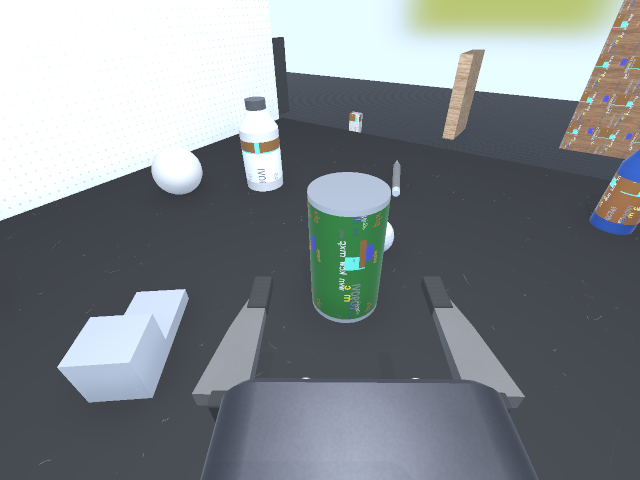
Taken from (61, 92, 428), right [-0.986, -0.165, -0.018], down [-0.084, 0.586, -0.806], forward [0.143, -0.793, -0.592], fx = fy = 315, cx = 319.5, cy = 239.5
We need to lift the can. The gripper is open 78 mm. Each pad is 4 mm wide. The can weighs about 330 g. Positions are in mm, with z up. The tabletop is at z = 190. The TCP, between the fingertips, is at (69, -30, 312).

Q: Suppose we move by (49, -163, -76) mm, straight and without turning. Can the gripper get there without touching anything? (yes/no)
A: no

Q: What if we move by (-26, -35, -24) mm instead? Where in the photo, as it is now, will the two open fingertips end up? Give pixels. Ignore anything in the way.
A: (331, 274) and (451, 274)

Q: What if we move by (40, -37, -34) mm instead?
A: (239, 274) and (349, 273)
